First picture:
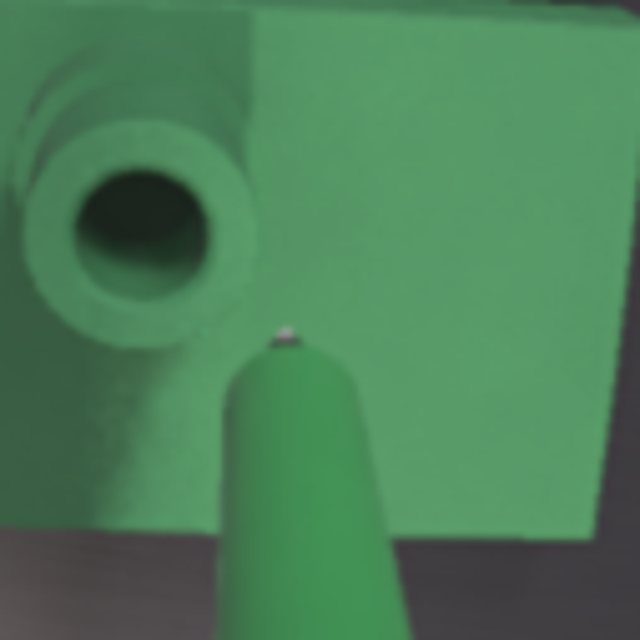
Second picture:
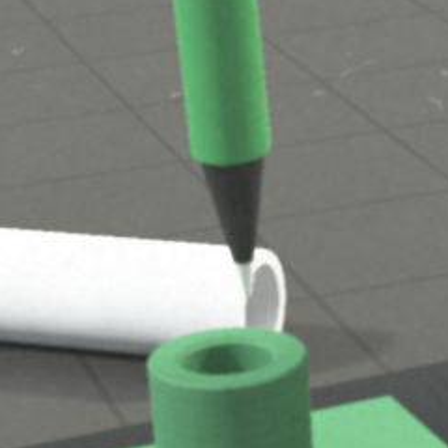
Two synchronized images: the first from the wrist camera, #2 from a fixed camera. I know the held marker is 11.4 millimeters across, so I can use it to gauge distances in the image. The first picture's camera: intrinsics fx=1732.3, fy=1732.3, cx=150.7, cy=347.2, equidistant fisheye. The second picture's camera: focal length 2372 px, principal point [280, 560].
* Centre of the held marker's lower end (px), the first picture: [285, 335]
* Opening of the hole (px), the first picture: [141, 238]
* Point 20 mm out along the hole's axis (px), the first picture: [144, 304]
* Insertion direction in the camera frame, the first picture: [-0.02, -0.33, 0.94]
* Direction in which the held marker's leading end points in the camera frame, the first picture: [0.05, -0.28, 0.96]
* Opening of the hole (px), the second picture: [227, 355]
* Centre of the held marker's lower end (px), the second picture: [247, 295]
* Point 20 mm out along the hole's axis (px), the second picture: [216, 220]
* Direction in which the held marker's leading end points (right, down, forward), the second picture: [0.09, 0.85, 0.52]
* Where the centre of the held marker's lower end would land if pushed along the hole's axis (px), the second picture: [248, 314]
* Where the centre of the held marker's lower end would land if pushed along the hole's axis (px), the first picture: [282, 325]

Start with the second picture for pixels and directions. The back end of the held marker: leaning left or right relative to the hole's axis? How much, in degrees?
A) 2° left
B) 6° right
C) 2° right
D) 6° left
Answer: A

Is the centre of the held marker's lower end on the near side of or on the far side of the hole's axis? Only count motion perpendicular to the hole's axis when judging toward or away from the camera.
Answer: Far side

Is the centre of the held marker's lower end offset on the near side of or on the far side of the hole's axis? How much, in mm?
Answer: 16 mm to the far side

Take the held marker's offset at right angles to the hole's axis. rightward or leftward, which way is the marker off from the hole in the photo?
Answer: rightward

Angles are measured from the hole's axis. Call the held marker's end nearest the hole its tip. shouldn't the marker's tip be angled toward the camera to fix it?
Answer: yes

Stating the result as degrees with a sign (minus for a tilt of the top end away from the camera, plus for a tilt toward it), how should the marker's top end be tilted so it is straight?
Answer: -5°
